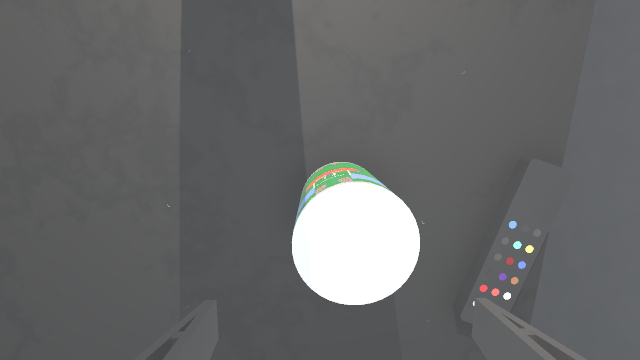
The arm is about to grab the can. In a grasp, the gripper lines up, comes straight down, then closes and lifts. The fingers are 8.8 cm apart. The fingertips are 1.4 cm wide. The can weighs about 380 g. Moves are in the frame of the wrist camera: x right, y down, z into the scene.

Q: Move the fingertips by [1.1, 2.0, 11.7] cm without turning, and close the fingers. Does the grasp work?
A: No

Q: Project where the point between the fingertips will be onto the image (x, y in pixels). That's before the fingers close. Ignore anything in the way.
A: [347, 273]
